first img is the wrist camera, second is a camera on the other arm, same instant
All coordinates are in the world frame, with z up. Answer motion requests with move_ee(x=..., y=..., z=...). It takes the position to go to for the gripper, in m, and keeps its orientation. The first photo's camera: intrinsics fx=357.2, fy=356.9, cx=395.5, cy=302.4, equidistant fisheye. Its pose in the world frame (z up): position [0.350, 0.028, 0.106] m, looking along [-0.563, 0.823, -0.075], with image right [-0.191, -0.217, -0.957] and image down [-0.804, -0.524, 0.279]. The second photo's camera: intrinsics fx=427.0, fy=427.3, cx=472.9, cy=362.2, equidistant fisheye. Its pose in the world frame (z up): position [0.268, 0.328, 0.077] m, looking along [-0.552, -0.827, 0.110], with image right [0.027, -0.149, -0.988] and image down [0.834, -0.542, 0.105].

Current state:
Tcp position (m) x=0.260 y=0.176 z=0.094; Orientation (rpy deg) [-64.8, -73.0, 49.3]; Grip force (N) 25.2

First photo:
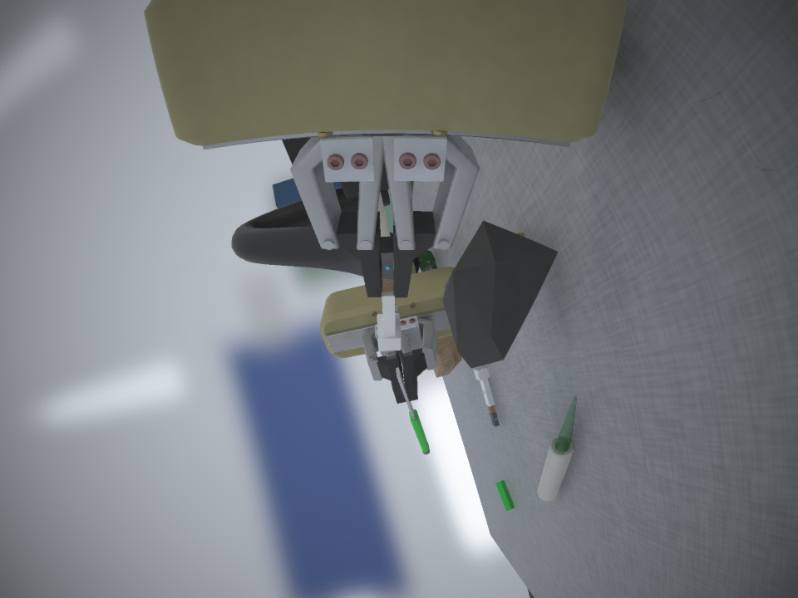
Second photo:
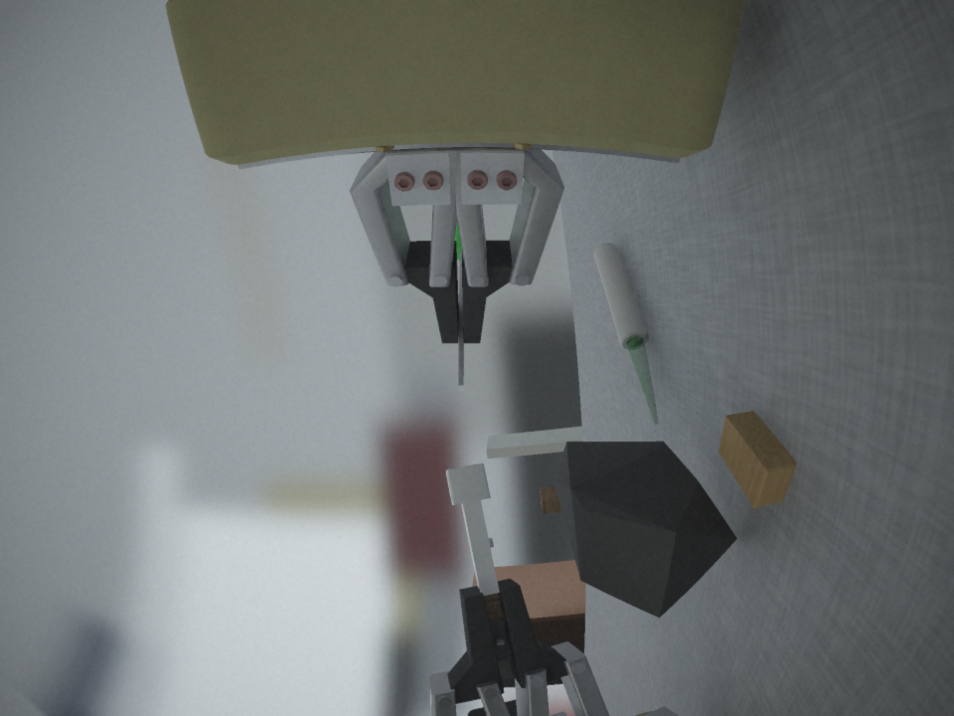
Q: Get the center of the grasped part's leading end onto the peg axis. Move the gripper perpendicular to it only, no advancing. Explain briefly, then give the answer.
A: Now at x=0.260 y=0.176 z=0.094
Move by x=-0.001 y=-0.003 z=0.002
x: 0.260 - 0.001 = 0.259
y: 0.176 - 0.003 = 0.173
z: 0.094 + 0.002 = 0.096
So: move_ee(x=0.259, y=0.173, z=0.096)
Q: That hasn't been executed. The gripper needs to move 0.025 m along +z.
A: move_ee(x=0.260, y=0.176, z=0.119)
